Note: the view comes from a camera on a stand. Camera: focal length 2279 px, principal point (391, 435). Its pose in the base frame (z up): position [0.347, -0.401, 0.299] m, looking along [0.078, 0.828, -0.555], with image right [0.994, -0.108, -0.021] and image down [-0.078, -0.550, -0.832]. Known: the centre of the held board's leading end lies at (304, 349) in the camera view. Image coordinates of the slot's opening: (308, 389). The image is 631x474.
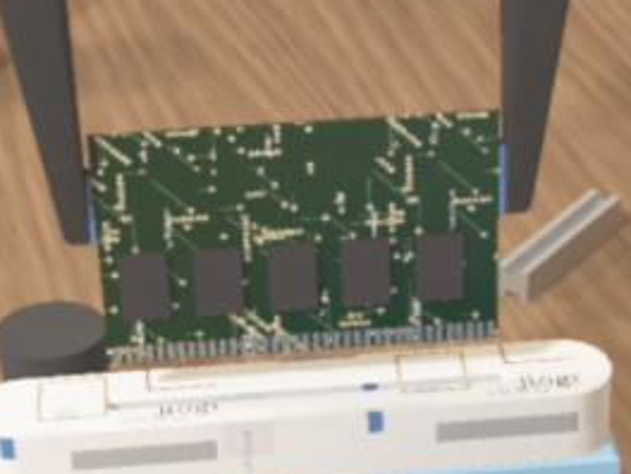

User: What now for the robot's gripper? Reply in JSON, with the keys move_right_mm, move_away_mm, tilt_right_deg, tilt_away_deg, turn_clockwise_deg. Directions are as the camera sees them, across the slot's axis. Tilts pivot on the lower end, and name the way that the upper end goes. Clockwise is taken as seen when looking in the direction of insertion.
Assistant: {"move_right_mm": 0.4, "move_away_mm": 0.4, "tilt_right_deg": 0, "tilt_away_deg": 0, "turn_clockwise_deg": 0}
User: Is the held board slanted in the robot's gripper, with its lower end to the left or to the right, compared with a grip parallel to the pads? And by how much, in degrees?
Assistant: 0.4° left
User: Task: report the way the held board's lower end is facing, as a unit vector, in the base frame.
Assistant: [0.00, 0.00, -1.00]
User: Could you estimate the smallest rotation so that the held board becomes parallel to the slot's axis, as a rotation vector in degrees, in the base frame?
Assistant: [0, 0, 0]
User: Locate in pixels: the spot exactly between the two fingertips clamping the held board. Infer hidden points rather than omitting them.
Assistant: (299, 225)
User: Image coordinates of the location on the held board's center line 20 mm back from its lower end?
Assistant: (300, 259)
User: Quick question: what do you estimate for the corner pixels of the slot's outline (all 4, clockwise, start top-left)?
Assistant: (111, 399), (501, 370), (504, 378), (111, 408)
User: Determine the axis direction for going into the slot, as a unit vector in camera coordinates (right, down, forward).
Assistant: [0.02, 0.83, 0.56]
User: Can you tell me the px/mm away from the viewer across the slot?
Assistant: 2.7
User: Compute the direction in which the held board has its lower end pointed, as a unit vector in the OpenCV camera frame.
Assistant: [0.02, 0.83, 0.55]
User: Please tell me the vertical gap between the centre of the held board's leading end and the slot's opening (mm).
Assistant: 9.4
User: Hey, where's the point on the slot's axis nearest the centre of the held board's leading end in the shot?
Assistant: (306, 348)
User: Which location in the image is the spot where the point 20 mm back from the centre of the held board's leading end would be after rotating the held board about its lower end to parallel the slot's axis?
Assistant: (299, 259)
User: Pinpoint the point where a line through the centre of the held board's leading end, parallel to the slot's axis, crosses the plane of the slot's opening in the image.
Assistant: (306, 390)
